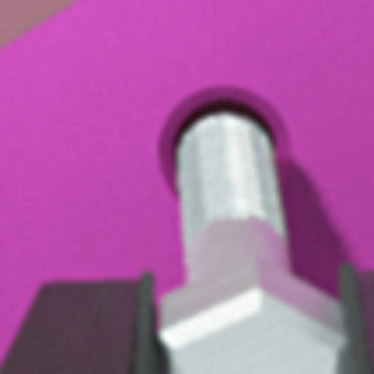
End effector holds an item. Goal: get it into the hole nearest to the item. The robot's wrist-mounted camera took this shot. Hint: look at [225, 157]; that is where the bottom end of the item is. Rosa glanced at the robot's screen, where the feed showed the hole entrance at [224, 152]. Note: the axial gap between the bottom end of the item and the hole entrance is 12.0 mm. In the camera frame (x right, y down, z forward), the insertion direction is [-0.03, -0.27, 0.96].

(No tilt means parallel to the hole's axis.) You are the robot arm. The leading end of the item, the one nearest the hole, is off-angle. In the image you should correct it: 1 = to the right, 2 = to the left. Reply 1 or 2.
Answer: 1
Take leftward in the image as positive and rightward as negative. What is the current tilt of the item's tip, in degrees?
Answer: 2°
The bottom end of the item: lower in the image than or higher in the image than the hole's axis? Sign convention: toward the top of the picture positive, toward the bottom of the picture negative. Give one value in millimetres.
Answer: +1.5
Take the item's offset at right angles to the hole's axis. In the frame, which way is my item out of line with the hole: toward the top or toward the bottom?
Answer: top
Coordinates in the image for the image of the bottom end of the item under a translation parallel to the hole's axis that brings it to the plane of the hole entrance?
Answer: [223, 135]
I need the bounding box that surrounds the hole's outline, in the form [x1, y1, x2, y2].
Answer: [172, 100, 276, 204]
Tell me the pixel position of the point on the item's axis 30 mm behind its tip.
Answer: [246, 340]
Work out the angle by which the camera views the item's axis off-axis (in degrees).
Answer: 25°
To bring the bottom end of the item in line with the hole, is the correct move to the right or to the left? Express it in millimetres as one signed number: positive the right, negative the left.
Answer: +0.1
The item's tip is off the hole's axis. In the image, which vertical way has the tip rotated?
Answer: Up
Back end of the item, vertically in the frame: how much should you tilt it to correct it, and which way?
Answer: 16°, up
